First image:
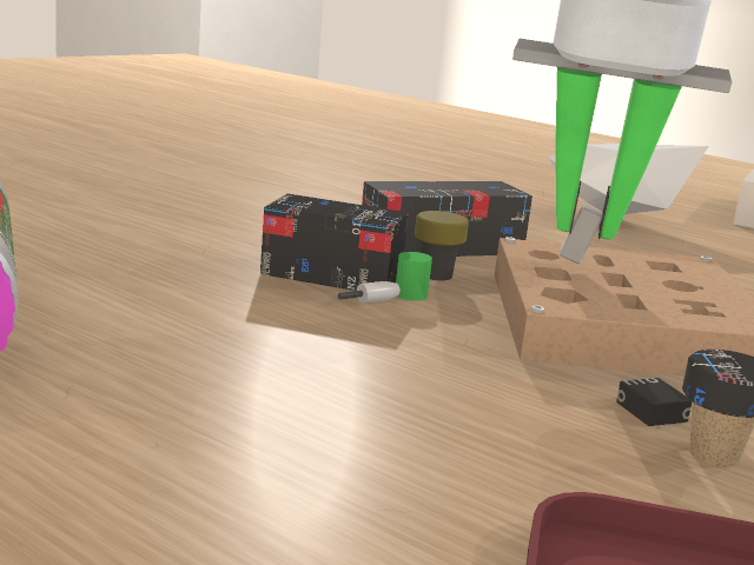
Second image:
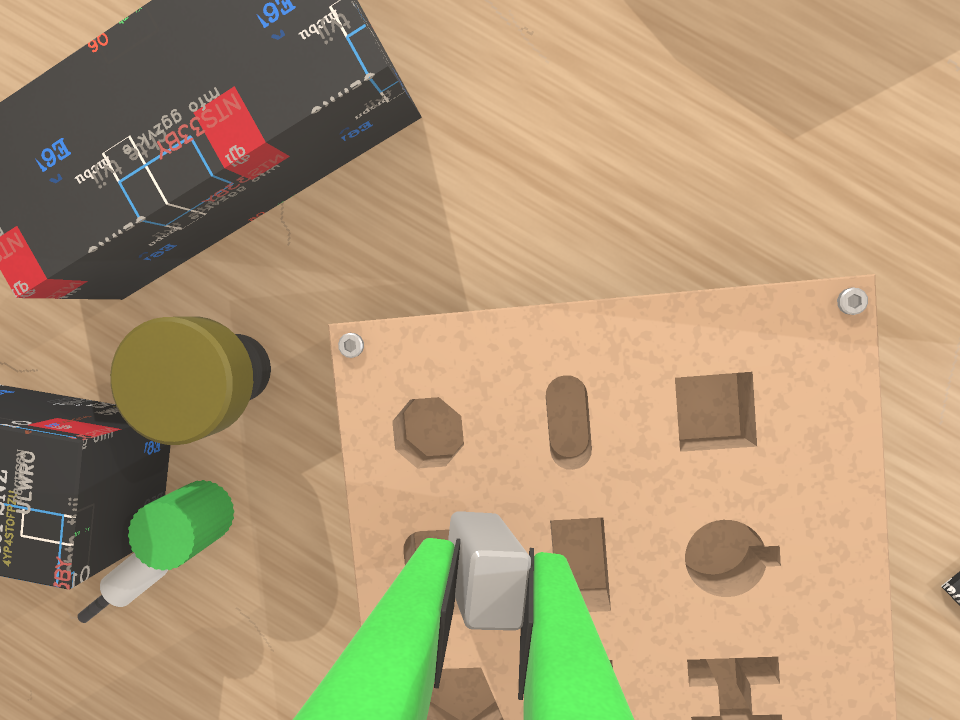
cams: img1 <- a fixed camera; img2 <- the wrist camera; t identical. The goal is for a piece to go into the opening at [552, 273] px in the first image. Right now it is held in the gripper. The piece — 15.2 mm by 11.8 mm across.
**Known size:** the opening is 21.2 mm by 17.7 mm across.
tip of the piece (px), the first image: [569, 257]
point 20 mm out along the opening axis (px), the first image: [558, 236]
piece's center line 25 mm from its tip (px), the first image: [590, 214]
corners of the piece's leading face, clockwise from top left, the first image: [561, 250], [578, 258], [578, 264], [560, 256]
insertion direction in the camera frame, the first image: [-0.09, 0.94, 0.32]
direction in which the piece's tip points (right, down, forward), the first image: [-0.37, 0.88, 0.30]
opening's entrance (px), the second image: [441, 572]
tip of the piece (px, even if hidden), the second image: [472, 544]
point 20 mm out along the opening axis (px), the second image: [426, 609]
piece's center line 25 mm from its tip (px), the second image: [495, 586]
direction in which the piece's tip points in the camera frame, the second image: [-0.18, -0.05, 0.98]
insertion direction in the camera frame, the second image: [0.10, -0.08, 0.99]
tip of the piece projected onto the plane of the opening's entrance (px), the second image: [476, 533]
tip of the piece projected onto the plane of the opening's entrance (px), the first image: [567, 270]

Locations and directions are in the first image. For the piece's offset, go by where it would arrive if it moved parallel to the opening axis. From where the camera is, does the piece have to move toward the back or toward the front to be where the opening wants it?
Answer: front

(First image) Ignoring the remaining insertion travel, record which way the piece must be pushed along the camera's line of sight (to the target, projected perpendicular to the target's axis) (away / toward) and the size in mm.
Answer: Toward, 10.9 mm

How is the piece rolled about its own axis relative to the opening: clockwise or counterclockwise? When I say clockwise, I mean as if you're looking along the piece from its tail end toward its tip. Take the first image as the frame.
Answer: clockwise

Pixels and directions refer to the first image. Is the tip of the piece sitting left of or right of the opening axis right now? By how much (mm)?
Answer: right, 7.2 mm

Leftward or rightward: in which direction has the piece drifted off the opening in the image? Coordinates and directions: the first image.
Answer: Rightward

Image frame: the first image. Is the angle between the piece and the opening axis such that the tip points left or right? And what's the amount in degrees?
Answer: left, 16.1°

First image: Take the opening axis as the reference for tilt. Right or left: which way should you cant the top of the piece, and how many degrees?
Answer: Left, 16.1 degrees

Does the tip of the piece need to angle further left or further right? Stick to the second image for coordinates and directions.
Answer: Further right

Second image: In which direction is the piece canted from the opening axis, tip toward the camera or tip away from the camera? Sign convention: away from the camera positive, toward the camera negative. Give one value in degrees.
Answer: +6.9
